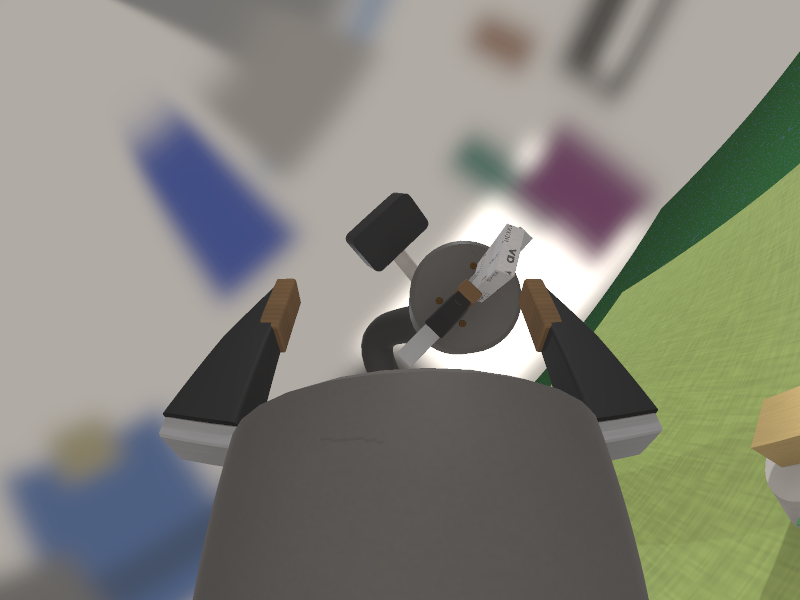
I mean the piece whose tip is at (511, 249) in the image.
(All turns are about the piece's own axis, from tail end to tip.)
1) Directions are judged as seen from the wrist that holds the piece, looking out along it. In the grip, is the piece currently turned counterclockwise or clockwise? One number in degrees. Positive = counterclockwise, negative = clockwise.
-27

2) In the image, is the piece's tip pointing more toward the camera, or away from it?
toward
